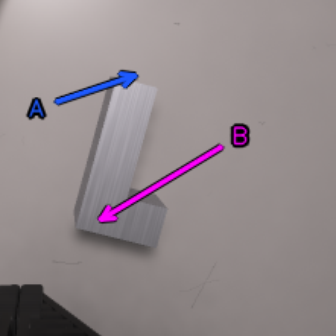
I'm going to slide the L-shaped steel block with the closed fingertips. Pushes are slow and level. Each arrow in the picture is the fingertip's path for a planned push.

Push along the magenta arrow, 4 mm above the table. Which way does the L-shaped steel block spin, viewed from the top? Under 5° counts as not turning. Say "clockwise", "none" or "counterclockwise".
clockwise

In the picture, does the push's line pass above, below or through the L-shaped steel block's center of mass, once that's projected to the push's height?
Below it

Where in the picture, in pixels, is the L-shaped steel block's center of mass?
(118, 167)

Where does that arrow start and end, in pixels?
From (220, 147) to (101, 219)
